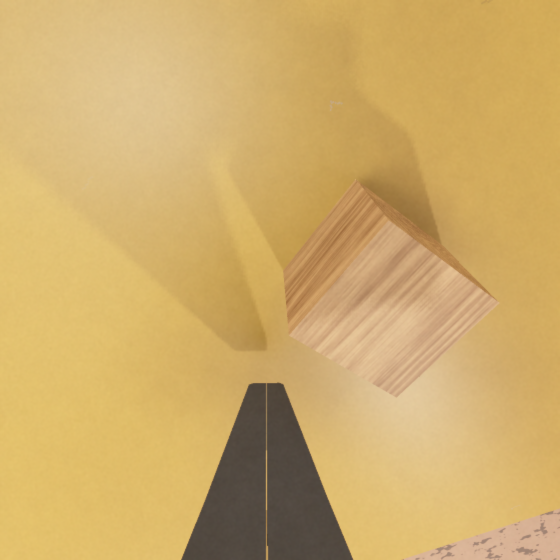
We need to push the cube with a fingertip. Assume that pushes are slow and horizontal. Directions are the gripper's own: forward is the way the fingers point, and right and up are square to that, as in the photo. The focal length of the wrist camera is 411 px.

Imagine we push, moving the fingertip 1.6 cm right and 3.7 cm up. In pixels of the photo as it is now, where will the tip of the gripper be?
[321, 286]

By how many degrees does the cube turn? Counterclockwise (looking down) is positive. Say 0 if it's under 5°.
-9
